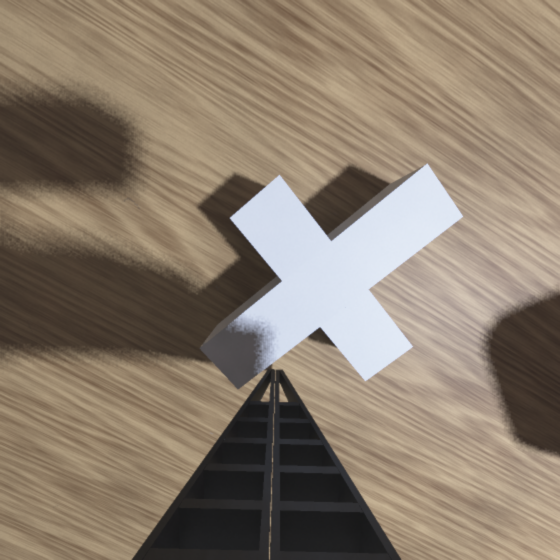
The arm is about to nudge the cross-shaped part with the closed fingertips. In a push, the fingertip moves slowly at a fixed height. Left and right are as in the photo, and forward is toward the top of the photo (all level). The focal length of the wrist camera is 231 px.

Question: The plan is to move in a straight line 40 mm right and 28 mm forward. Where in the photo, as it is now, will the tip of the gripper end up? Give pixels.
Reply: [360, 318]

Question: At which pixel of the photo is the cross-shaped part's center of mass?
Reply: [319, 279]

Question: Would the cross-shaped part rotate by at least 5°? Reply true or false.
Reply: true
